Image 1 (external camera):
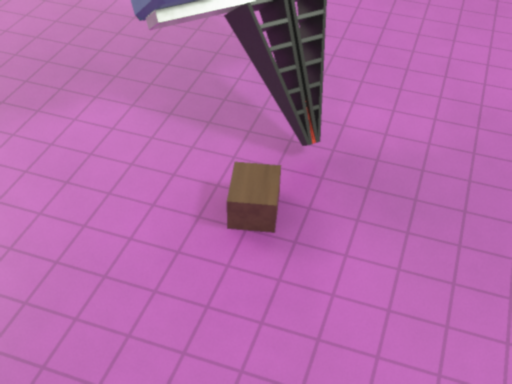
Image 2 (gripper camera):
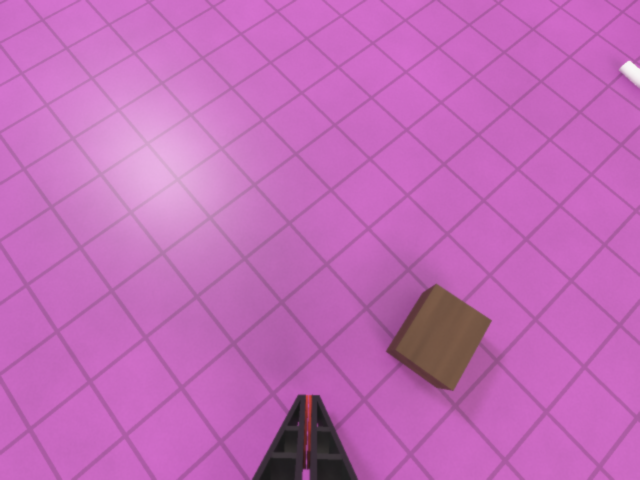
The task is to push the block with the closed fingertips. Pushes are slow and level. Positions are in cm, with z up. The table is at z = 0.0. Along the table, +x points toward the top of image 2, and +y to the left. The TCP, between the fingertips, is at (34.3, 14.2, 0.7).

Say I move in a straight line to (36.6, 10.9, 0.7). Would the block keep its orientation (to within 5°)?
No
